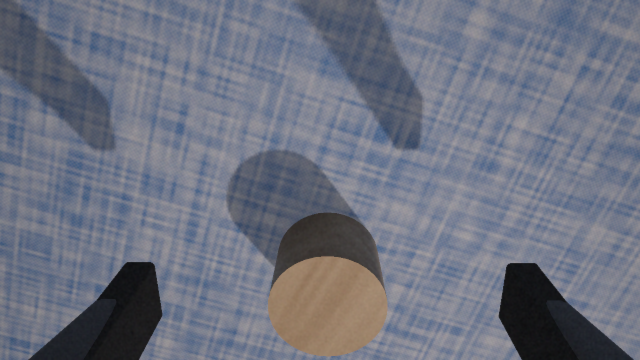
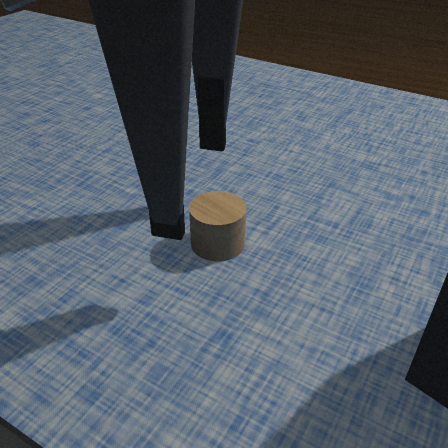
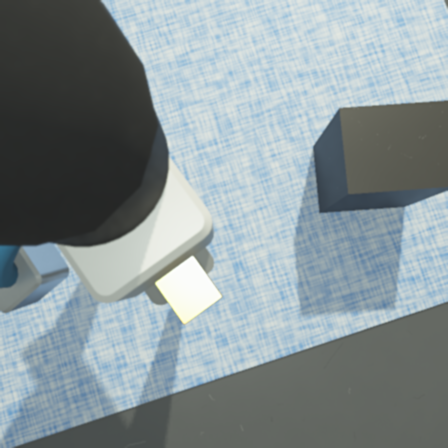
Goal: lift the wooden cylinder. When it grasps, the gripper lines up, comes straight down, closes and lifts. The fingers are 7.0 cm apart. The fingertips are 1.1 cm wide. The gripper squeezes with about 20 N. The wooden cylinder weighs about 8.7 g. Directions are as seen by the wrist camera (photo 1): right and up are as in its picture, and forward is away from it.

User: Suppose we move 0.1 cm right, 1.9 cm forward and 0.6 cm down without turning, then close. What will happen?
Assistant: It's held firmly, and lifts cleanly.

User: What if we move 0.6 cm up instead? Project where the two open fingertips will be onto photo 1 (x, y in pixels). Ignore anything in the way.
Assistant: [160, 259] and [500, 260]
